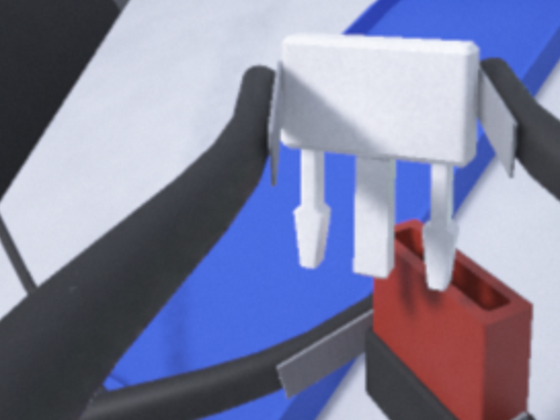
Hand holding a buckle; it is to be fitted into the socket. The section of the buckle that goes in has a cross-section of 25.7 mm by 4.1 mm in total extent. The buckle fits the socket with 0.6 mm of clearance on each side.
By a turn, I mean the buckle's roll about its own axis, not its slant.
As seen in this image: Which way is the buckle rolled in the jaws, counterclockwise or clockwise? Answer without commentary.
Clockwise
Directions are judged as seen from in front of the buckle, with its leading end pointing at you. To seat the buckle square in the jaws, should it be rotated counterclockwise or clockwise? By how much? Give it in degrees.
21° clockwise
